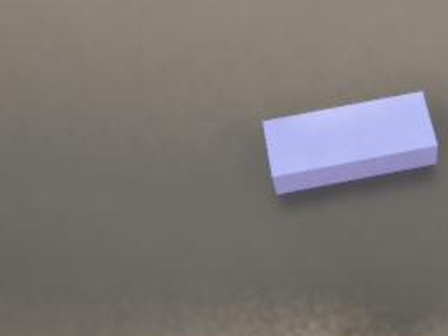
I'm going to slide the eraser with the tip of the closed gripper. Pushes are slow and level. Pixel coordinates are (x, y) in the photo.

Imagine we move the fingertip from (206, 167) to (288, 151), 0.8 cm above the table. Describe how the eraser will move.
It slides along with almost no turn.
